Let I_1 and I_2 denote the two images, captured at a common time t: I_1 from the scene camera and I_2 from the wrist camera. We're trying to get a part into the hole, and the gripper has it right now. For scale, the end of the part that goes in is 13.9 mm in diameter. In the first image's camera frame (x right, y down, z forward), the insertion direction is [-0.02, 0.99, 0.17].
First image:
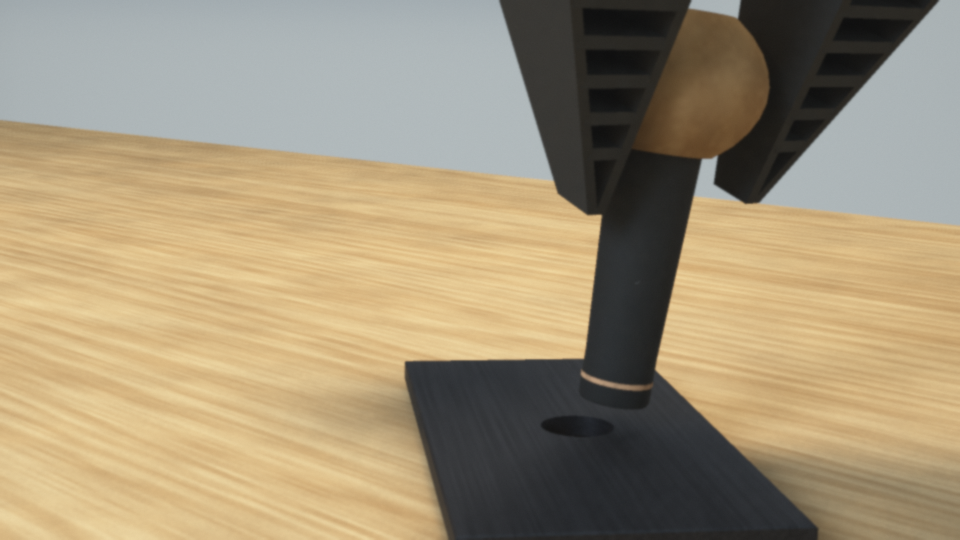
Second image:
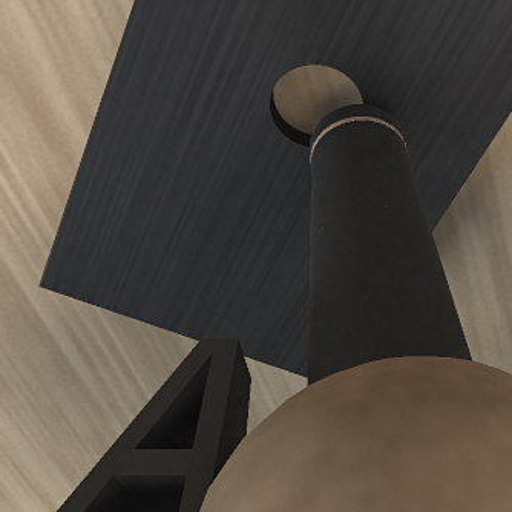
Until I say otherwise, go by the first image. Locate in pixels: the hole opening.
(577, 426)

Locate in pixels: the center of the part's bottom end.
(613, 399)

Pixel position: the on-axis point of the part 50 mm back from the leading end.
(657, 144)

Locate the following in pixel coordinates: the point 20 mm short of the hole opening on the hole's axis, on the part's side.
(580, 325)

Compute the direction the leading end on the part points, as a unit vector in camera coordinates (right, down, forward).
[-0.15, 0.98, 0.16]

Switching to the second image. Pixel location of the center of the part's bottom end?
(356, 142)

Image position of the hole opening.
(316, 107)

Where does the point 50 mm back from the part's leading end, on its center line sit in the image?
(399, 439)

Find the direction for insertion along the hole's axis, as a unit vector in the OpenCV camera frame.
[0.00, -0.52, 0.85]

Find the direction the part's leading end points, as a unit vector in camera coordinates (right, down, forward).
[-0.11, -0.57, 0.81]

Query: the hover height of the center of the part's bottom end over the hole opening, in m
0.005 m

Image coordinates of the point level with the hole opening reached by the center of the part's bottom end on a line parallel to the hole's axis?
(358, 125)

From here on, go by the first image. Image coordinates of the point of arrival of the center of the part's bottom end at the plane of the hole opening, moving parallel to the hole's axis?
(612, 425)

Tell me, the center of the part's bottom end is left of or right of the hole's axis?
right

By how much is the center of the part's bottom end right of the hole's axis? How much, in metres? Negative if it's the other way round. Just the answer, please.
0.007

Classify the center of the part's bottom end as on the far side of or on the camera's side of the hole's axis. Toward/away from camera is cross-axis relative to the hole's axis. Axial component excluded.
far side

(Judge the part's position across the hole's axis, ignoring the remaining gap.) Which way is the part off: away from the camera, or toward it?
away

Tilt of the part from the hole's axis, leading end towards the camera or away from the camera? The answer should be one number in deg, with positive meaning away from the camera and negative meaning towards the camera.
-1

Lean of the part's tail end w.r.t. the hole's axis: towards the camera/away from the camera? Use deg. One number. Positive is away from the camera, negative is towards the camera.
1
